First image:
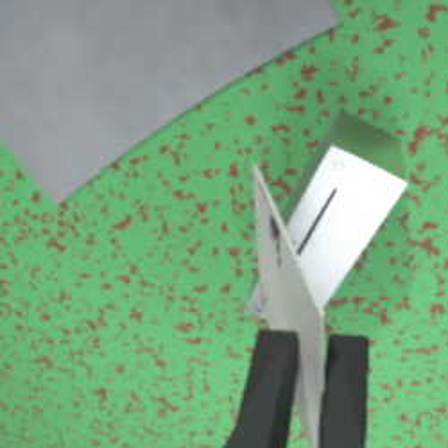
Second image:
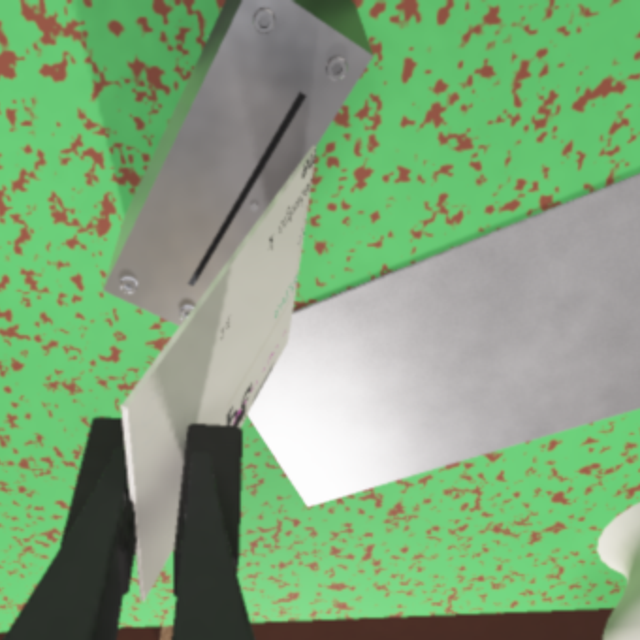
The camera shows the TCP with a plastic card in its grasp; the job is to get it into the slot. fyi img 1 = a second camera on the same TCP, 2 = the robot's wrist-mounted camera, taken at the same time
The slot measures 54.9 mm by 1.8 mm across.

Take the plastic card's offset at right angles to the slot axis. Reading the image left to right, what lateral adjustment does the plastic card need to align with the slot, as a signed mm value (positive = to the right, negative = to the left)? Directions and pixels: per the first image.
+16.8 mm
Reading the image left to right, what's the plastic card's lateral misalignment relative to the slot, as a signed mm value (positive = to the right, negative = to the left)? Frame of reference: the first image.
-16.8 mm
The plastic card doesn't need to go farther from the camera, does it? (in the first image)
Yes, it does.
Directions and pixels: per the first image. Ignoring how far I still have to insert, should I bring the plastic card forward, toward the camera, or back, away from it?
I should bring it back.
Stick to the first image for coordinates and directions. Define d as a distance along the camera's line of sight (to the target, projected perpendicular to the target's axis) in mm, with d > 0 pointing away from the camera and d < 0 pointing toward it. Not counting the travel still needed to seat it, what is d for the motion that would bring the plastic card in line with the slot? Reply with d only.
4.9
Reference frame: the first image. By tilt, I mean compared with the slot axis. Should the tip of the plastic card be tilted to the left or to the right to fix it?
The tip should be tilted to the right.
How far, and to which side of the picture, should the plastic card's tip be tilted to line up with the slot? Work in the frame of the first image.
18° to the right
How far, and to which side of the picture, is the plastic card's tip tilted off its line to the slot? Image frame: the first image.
18° to the left
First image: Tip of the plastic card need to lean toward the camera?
Yes
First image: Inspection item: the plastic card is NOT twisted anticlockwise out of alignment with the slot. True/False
False
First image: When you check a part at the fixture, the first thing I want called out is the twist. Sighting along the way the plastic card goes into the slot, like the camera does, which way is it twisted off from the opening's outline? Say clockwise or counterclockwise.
counterclockwise
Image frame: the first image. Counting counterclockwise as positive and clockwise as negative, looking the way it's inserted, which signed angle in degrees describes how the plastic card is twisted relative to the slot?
25°
